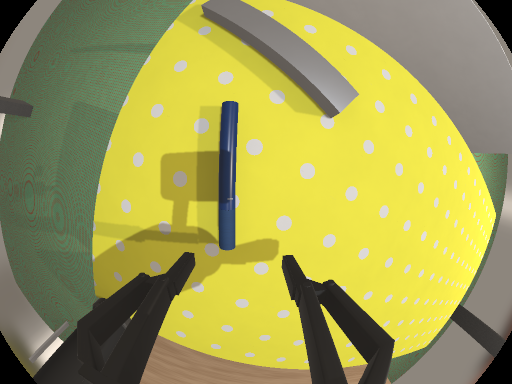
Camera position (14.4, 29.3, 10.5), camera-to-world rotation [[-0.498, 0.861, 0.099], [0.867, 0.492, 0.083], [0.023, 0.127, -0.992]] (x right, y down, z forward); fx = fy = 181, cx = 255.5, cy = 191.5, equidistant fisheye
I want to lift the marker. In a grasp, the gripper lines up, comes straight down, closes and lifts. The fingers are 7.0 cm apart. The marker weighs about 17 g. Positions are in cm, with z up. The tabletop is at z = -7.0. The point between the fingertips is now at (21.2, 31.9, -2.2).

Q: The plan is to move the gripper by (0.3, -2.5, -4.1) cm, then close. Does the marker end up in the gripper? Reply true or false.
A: true

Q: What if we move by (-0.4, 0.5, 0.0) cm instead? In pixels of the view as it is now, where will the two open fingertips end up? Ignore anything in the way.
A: (202, 257) and (289, 259)

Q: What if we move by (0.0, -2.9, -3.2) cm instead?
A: (178, 228) and (250, 232)

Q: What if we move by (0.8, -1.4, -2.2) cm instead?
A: (185, 246) and (261, 250)

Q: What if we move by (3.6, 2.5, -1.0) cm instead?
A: (208, 293) and (282, 294)

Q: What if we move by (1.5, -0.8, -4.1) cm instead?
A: (194, 247) and (261, 250)

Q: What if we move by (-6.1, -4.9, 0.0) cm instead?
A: (173, 162) and (267, 161)

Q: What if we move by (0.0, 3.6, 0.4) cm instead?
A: (233, 281) and (317, 279)
